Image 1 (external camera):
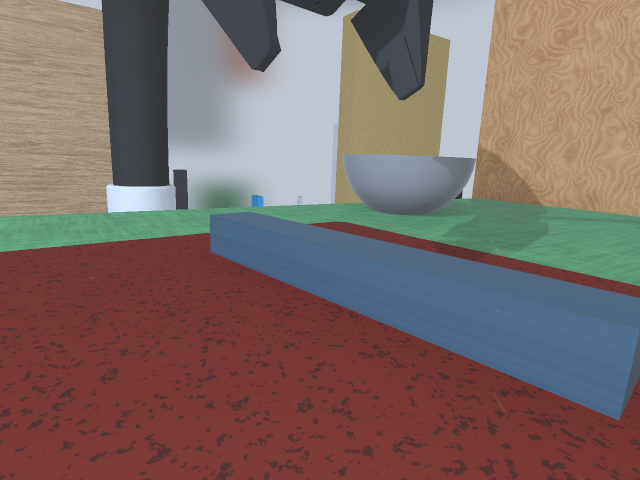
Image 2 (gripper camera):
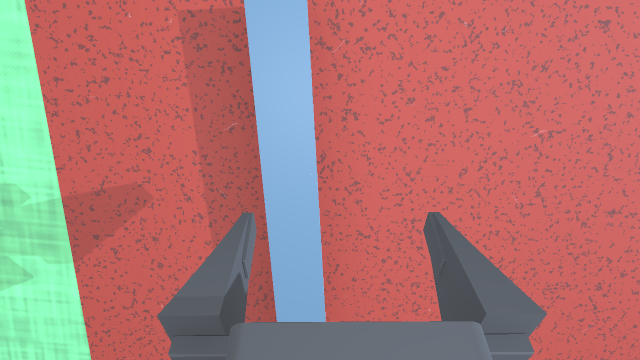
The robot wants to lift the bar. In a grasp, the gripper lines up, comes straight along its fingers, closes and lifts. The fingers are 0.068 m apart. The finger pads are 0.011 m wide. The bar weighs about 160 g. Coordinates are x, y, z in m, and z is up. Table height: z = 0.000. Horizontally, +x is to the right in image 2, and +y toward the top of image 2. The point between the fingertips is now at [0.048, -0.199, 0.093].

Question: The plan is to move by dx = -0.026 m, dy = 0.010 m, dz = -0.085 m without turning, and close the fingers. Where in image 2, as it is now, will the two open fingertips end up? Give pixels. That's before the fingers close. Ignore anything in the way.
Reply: [233, 150] and [345, 150]

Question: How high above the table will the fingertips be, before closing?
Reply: 0.008 m

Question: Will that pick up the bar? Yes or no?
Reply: Yes
